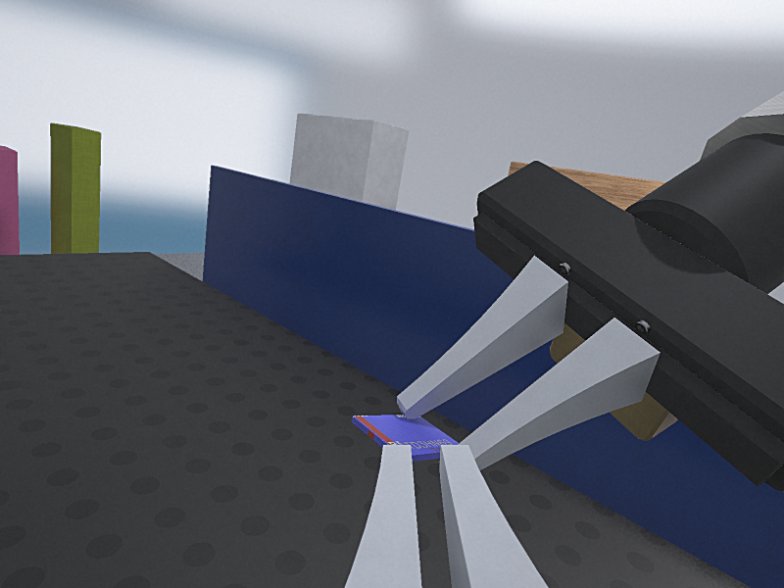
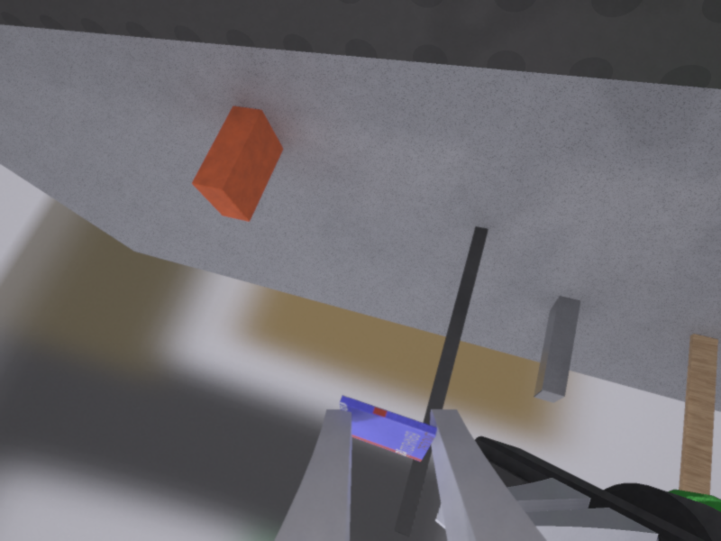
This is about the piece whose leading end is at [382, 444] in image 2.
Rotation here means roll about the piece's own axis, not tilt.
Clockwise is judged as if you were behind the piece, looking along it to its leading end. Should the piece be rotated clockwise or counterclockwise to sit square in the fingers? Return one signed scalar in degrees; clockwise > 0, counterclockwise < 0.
-19
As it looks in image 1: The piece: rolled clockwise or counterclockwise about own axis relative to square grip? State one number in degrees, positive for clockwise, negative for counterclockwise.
-19
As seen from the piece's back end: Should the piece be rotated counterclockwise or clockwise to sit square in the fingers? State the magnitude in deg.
19° counterclockwise
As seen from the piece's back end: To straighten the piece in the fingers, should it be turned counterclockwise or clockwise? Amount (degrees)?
19° counterclockwise
